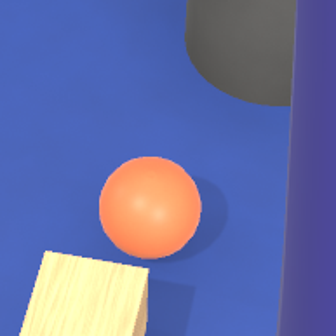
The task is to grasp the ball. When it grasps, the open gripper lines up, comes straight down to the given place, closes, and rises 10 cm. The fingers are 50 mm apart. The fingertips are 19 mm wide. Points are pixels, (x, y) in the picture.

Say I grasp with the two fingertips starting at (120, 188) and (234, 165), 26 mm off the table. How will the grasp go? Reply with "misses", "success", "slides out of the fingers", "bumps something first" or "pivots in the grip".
bumps something first
